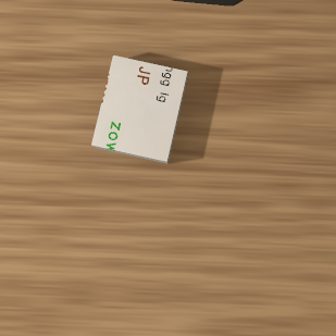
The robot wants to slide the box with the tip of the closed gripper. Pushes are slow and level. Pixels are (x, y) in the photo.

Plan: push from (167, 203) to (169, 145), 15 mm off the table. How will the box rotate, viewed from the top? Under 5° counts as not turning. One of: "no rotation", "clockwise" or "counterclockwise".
counterclockwise

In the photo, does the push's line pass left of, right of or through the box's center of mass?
Right of it

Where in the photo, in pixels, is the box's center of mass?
(140, 109)

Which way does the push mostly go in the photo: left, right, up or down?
up
